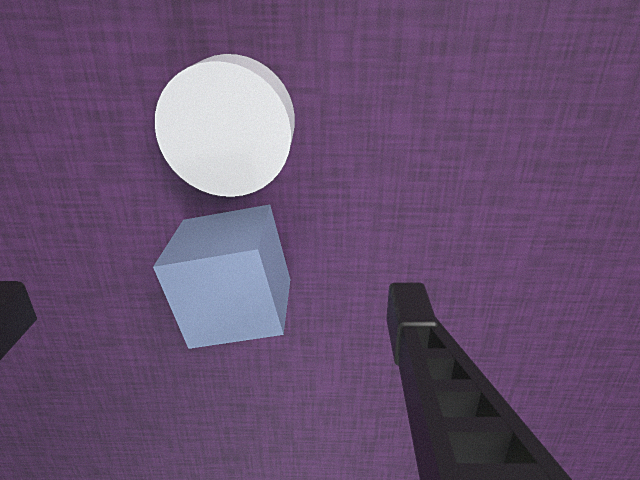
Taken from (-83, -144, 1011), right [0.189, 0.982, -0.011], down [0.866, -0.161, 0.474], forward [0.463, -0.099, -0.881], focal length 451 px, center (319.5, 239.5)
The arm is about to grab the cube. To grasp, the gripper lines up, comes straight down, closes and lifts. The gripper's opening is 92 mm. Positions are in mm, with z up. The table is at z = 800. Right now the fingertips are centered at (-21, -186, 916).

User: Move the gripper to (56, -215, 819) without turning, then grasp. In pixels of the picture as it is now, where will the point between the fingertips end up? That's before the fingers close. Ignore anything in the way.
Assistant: (242, 316)

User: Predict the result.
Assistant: It slips out as the fingers close.

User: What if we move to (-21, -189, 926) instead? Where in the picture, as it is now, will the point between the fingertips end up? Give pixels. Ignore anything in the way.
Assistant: (185, 328)

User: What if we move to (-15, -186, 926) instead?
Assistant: (207, 344)

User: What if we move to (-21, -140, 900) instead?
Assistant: (380, 243)

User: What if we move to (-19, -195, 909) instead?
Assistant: (184, 299)
